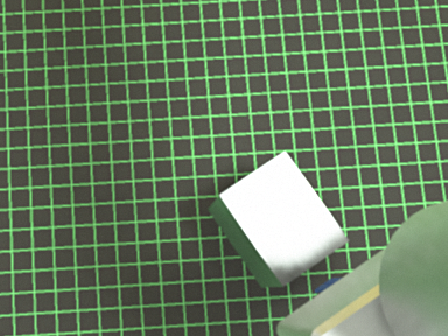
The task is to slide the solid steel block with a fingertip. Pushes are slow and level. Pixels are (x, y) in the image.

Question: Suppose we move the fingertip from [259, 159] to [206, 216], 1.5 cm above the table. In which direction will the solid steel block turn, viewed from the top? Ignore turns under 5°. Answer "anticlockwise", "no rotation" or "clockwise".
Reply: anticlockwise
